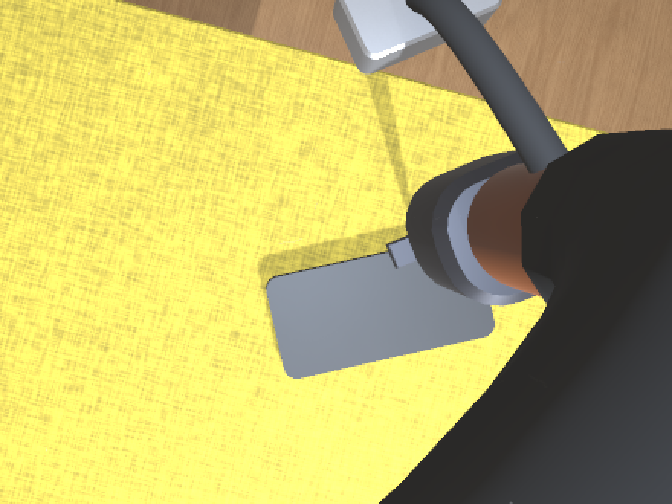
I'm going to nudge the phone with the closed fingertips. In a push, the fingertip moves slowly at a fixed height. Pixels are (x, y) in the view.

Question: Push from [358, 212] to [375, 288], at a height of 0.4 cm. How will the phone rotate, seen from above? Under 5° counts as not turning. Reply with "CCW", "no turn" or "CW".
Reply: no turn
